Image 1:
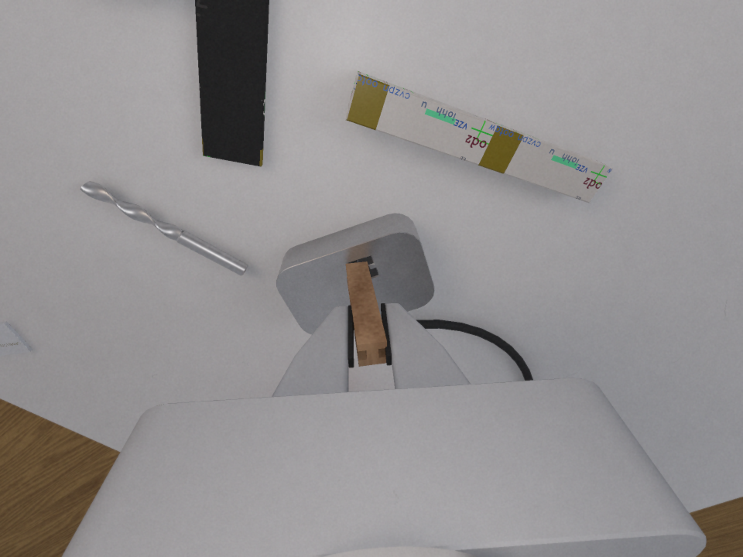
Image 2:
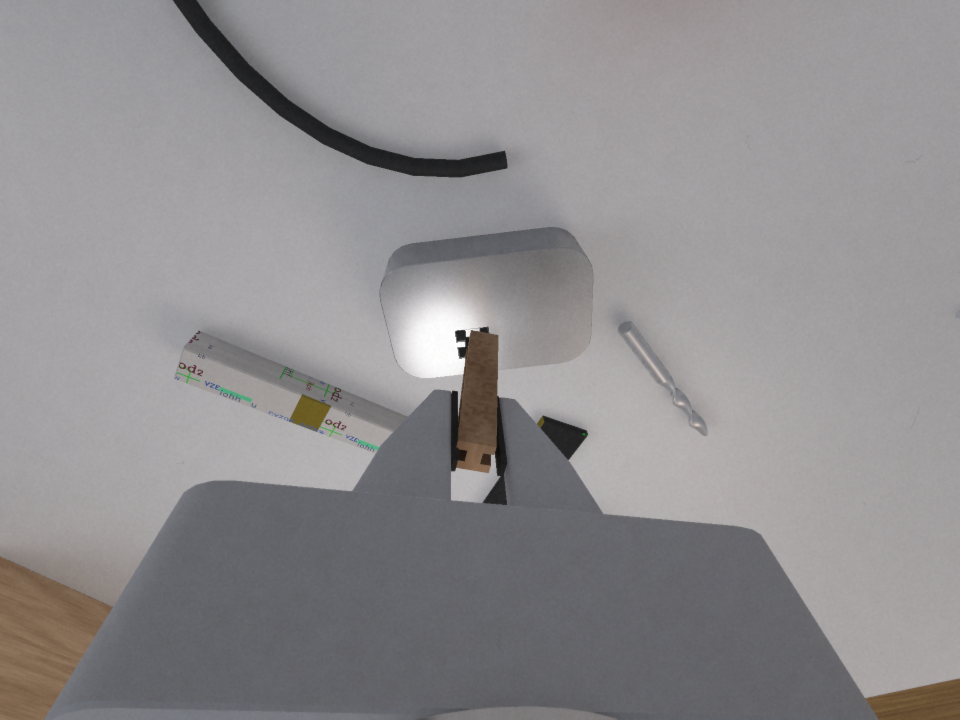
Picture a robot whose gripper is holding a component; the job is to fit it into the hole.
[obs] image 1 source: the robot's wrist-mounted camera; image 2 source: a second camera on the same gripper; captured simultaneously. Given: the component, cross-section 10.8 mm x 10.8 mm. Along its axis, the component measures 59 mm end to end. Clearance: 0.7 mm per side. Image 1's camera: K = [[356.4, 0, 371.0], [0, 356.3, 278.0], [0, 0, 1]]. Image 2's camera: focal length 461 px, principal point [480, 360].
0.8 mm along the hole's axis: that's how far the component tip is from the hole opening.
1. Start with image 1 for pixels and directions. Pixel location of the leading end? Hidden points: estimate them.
[357, 271]
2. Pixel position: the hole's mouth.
[363, 269]
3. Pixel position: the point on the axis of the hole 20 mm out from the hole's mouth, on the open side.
[364, 292]
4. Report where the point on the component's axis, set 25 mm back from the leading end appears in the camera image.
[362, 300]
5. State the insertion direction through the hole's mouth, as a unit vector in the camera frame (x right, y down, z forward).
[-0.05, -0.55, 0.83]
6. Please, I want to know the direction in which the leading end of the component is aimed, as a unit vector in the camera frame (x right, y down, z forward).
[-0.13, -0.52, 0.84]
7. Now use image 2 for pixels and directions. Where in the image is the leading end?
[481, 344]
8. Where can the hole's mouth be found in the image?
[473, 343]
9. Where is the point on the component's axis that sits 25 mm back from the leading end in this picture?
[479, 383]
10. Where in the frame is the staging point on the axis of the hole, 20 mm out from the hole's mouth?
[475, 372]
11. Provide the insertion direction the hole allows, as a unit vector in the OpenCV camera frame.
[-0.05, -0.55, 0.83]
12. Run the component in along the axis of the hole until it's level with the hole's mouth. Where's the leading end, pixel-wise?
[481, 343]
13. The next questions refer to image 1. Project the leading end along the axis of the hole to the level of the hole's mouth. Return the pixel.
[357, 271]
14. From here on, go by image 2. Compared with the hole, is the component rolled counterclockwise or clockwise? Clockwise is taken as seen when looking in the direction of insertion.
Clockwise
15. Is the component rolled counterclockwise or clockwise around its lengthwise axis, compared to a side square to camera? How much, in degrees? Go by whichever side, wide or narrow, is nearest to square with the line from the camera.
8° clockwise
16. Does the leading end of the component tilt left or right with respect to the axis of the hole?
Right
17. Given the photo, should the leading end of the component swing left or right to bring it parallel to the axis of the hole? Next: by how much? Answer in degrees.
5° left
